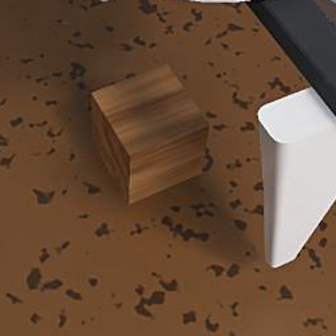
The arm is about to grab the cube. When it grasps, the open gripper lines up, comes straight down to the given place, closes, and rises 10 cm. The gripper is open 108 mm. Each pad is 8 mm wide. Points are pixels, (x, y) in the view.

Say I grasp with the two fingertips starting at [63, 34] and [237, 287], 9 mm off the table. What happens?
It's held firmly, and lifts cleanly.
